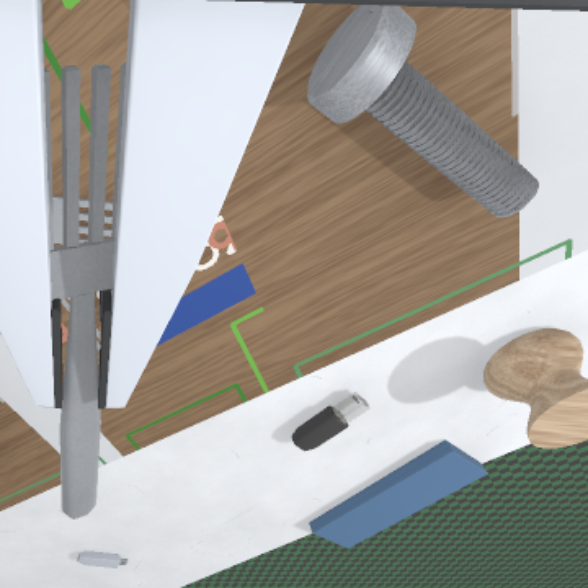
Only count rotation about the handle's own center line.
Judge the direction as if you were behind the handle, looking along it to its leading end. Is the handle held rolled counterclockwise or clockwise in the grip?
counterclockwise
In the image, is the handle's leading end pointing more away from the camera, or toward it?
away
